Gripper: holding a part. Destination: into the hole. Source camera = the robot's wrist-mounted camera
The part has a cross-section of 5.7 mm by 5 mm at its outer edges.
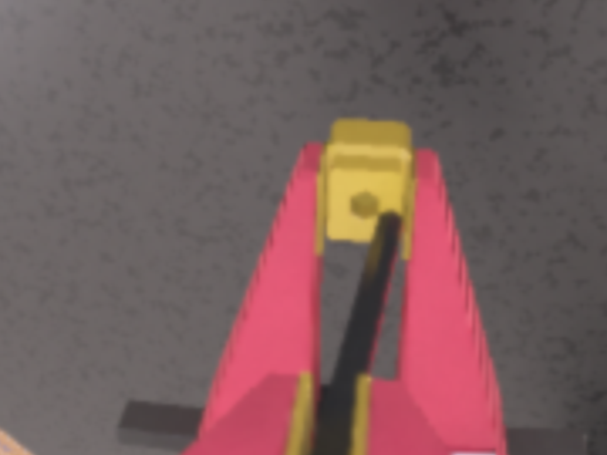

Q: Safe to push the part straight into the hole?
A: No. Tilt the part's rear end 5° right, pivoting on its tip. Move the part 5.4 mm left and 2.7 mm toward the camera. Then slide it straight in.

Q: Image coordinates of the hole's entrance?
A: (364, 206)

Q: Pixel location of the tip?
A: (391, 221)

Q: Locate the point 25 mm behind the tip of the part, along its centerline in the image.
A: (375, 282)

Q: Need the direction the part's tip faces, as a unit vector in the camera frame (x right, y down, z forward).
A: [0.13, -0.29, 0.95]

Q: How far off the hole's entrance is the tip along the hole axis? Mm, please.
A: 0.4 mm

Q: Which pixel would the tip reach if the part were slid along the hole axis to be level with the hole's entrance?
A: (391, 220)

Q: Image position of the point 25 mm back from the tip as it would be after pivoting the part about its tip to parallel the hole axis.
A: (389, 284)
